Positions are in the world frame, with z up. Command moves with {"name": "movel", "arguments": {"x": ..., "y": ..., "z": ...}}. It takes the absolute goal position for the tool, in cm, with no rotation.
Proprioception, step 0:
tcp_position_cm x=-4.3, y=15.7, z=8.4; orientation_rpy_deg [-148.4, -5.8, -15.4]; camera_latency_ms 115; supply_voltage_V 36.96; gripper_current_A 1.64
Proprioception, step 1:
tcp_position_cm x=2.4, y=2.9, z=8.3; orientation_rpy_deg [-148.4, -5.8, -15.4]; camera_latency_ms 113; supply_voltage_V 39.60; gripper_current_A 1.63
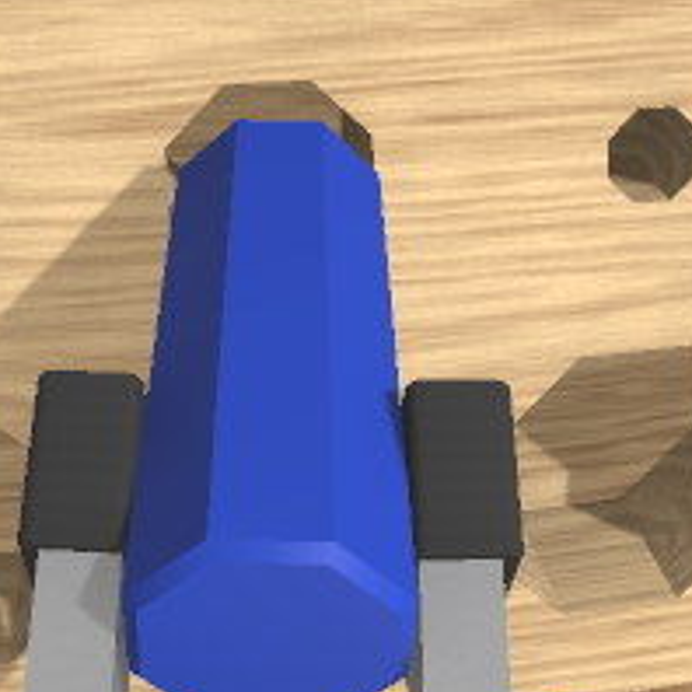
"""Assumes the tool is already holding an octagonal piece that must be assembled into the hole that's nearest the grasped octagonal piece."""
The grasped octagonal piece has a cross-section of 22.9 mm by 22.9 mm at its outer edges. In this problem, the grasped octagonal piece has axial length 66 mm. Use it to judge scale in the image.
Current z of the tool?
8.3

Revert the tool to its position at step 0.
{"name": "movel", "arguments": {"x": -4.3, "y": 15.7, "z": 8.4}}
